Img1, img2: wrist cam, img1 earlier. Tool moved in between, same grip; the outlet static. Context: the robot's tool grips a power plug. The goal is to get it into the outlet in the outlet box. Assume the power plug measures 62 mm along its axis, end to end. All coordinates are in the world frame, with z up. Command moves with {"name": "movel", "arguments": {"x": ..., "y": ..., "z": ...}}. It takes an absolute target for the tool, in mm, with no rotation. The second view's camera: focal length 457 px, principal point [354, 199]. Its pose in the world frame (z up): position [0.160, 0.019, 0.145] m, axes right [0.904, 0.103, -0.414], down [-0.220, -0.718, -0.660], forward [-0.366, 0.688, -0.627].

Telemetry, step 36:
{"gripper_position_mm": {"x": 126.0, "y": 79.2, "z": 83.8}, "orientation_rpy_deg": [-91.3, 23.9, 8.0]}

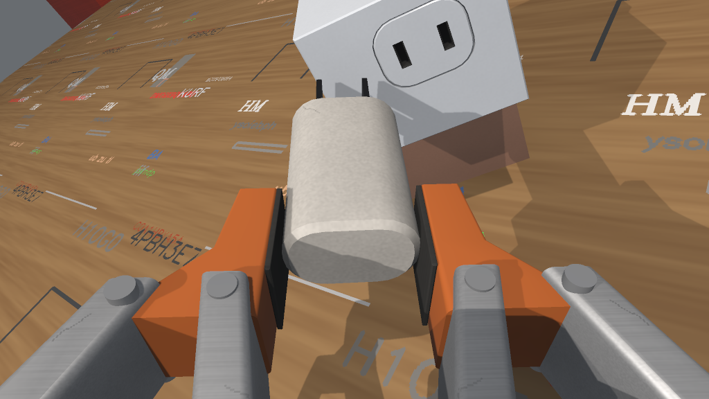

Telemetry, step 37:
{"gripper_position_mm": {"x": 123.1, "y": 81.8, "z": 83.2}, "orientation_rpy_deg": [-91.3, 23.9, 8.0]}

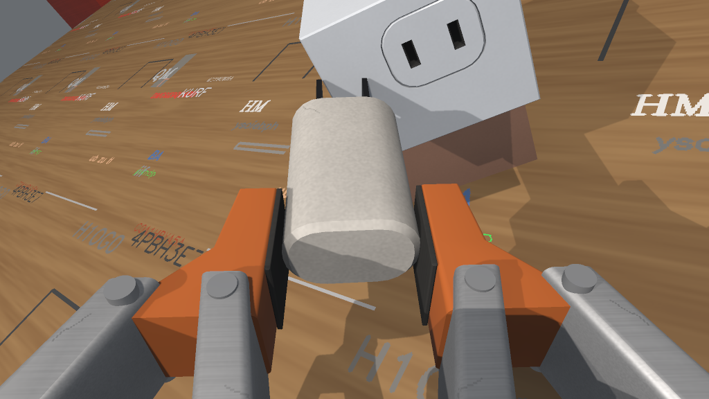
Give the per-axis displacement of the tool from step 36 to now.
{"x": -2.9, "y": 2.6, "z": -0.6}
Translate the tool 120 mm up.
{"name": "movel", "arguments": {"x": 123.1, "y": 81.8, "z": 203.2}}
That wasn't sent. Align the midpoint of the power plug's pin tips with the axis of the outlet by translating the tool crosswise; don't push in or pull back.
{"name": "movel", "arguments": {"x": 150.5, "y": 86.0, "z": 84.0}}
